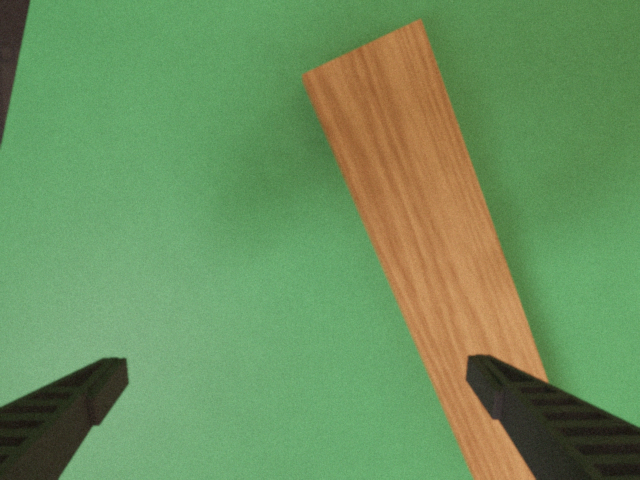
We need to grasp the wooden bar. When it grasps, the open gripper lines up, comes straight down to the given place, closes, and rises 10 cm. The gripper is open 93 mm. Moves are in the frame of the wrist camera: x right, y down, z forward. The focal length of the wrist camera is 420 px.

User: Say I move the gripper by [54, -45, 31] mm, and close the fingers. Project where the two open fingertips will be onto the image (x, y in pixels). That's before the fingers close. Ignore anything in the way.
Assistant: [325, 211] and [585, 213]

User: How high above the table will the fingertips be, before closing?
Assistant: 7 mm

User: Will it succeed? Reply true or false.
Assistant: true
